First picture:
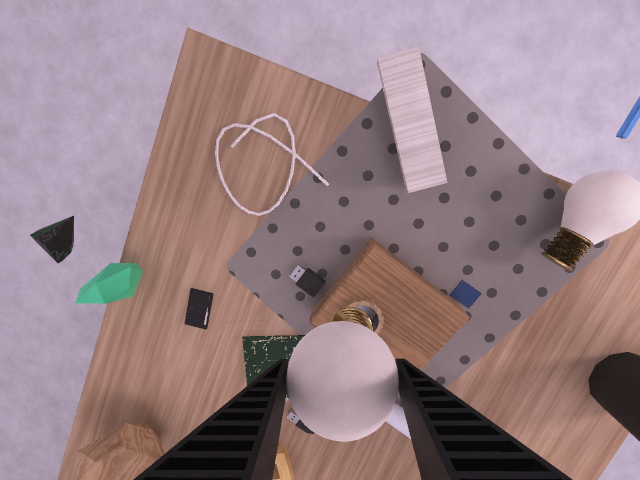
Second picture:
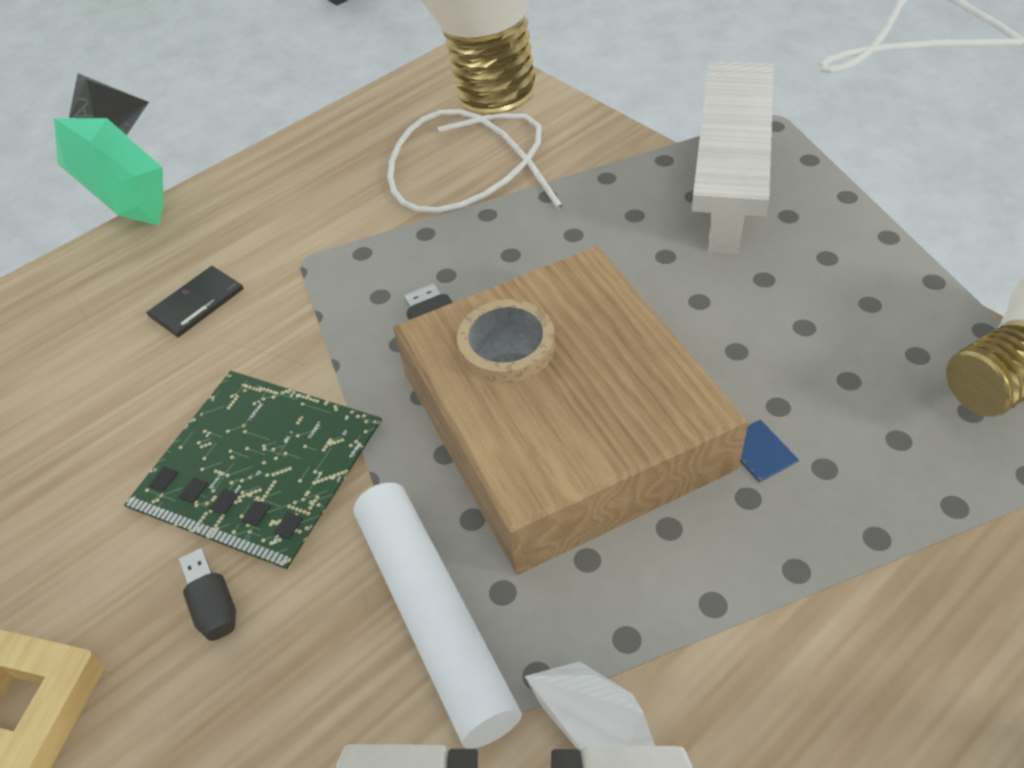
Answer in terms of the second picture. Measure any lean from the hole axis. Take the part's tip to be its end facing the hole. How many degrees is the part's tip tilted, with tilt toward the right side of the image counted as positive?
4°
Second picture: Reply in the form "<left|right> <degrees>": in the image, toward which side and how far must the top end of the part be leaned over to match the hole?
right 4
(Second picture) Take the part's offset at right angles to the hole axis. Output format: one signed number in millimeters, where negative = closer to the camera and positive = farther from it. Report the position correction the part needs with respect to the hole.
-30.7
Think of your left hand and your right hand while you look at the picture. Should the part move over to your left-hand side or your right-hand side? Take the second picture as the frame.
It should move over to the left-hand side.
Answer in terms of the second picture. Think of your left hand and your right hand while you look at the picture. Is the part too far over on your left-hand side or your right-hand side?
It's too far over on the right-hand side.
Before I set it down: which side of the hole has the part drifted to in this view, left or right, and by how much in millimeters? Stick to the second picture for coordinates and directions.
Right, 6.1 millimeters
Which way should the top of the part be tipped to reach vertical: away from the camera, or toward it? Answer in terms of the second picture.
toward
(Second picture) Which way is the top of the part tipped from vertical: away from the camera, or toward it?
away
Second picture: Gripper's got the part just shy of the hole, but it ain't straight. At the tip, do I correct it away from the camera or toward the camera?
Away
